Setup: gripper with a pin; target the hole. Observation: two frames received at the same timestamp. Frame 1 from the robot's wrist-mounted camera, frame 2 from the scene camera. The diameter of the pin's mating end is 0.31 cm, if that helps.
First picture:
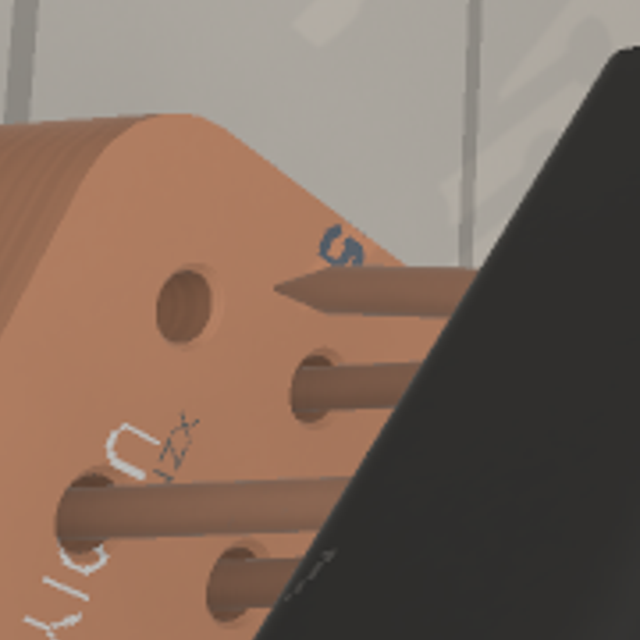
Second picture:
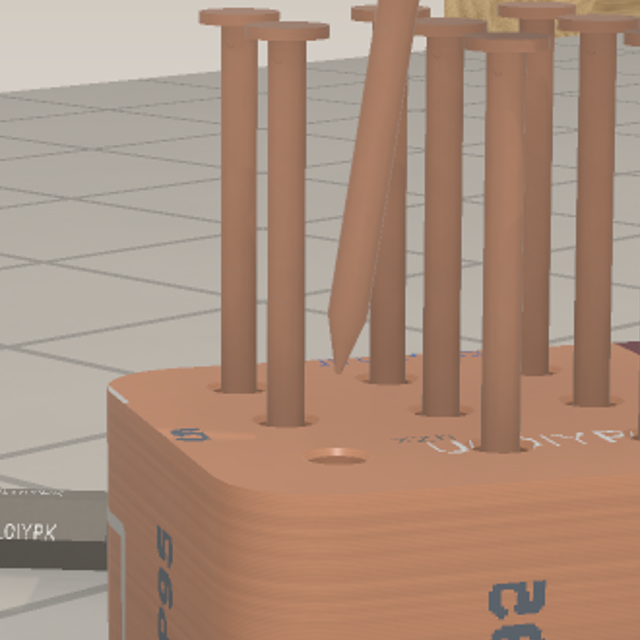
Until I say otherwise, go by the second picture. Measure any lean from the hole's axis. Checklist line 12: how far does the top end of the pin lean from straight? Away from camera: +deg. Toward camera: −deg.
-3°

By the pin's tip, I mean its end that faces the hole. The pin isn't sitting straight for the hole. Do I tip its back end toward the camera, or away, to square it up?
Away

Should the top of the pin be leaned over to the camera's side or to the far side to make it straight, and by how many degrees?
To the far side, 3 degrees.

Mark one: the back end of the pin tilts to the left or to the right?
right

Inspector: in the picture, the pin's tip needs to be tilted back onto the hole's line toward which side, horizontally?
Right

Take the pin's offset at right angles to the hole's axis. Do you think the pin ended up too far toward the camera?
Yes

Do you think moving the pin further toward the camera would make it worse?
Yes

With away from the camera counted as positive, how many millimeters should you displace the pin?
1.2 mm
